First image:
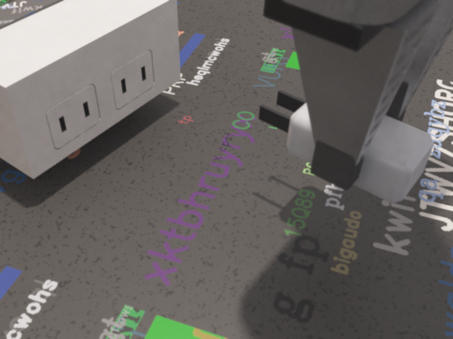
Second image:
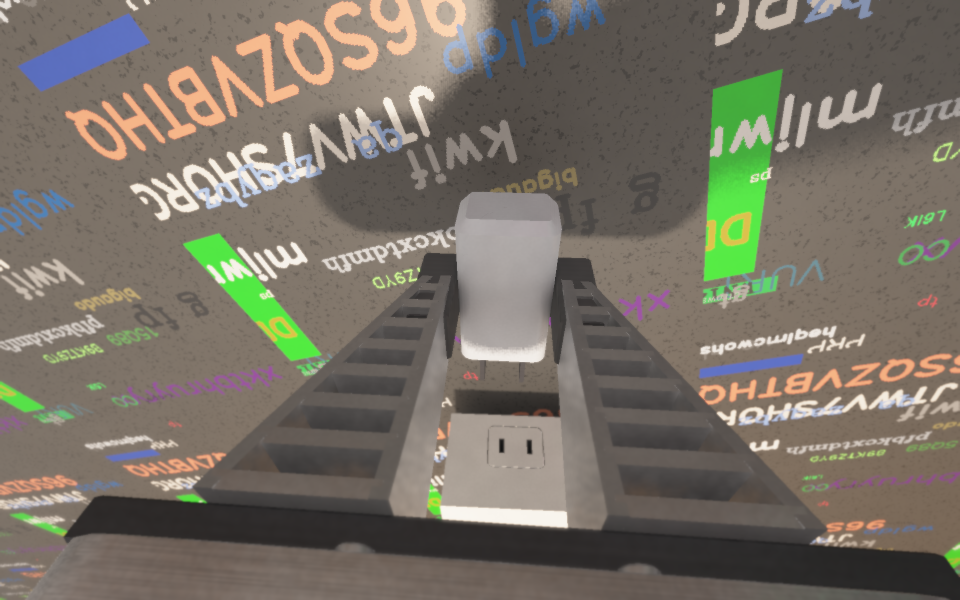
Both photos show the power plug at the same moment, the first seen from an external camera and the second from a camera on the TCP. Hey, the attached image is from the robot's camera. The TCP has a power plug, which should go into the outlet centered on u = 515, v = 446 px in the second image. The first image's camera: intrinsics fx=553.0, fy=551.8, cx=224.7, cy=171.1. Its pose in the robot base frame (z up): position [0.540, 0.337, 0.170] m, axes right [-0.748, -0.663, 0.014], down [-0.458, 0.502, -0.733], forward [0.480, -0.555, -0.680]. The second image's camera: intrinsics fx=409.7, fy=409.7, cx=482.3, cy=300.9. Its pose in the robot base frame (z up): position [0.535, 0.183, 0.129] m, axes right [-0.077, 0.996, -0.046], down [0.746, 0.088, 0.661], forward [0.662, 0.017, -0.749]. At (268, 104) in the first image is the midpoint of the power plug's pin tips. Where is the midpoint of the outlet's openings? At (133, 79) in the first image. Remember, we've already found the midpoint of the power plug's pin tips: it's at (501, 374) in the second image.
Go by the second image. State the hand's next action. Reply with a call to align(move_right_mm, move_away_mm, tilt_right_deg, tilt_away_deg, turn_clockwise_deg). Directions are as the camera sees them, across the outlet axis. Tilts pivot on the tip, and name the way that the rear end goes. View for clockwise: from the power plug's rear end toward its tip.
align(7.1, 12.1, 0, -1, -1)
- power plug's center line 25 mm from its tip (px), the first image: (325, 129)
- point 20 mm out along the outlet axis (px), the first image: (167, 95)
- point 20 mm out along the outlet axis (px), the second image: (517, 422)
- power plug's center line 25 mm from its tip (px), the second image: (504, 319)
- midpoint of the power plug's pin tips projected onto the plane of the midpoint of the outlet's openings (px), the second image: (497, 470)
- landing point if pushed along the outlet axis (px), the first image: (143, 49)
